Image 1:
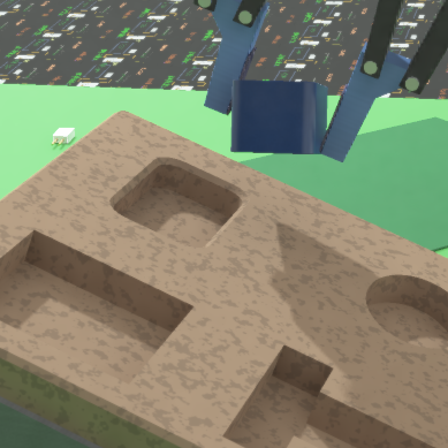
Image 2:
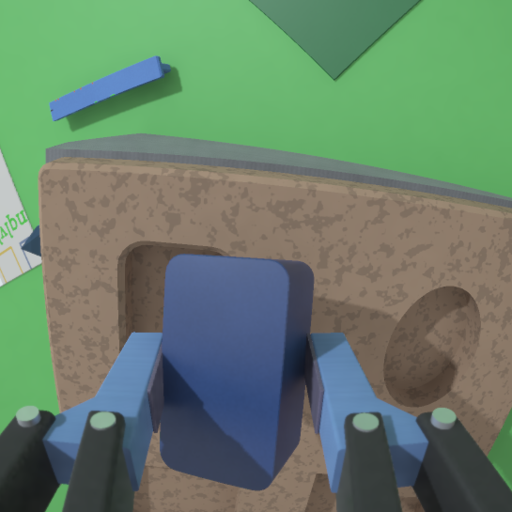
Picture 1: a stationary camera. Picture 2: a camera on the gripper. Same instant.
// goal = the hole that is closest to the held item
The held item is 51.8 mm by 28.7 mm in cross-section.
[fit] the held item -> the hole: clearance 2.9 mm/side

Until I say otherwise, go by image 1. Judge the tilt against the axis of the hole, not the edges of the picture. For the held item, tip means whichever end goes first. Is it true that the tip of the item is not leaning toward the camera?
No
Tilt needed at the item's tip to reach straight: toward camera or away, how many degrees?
Away, 22.8°
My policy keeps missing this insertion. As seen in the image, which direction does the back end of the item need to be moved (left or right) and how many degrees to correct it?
Right, 19.0 degrees
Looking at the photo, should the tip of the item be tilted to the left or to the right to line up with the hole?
To the left.
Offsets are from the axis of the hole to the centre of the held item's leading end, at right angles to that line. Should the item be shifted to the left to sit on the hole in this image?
Yes
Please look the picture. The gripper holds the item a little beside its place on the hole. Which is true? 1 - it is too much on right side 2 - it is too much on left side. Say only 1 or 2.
1
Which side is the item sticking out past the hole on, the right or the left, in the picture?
right
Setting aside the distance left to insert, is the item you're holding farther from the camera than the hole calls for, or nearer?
Farther
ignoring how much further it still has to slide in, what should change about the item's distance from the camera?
make it closer
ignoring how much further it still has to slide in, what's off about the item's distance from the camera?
it's too far
